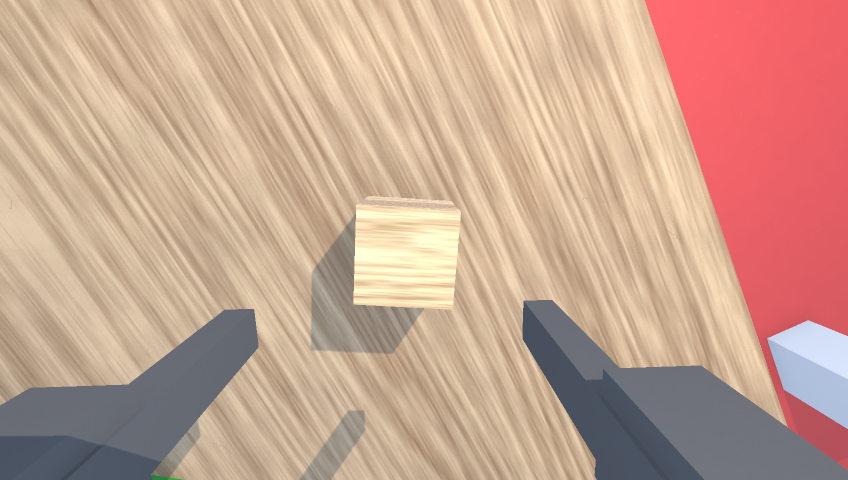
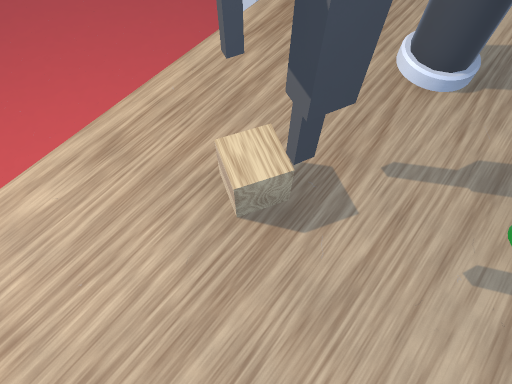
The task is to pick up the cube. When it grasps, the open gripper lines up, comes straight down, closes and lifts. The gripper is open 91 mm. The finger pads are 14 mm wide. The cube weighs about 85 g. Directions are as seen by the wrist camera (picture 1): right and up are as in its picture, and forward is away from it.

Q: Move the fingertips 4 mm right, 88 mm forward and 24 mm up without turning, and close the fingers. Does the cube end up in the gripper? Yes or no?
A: Yes
